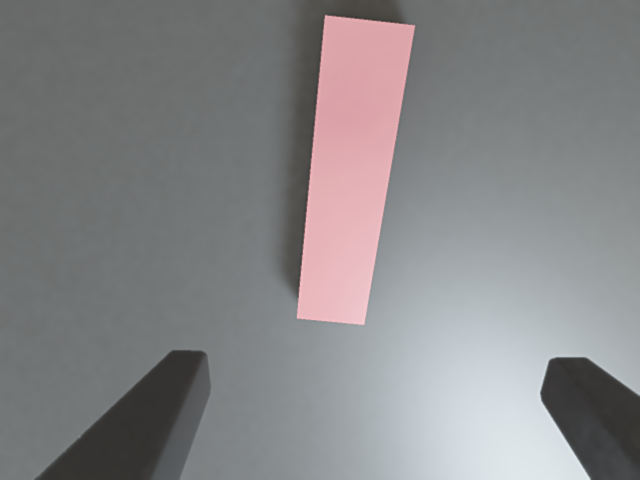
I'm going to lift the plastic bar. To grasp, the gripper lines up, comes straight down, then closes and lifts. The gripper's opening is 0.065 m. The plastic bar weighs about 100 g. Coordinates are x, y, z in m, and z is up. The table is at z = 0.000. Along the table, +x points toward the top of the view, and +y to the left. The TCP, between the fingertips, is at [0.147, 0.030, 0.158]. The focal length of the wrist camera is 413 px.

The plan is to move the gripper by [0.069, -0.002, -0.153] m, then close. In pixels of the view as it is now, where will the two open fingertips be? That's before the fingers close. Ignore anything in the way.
[283, 32] and [422, 32]

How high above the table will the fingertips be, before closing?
0.006 m

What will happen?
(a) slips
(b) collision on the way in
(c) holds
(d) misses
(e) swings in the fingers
c
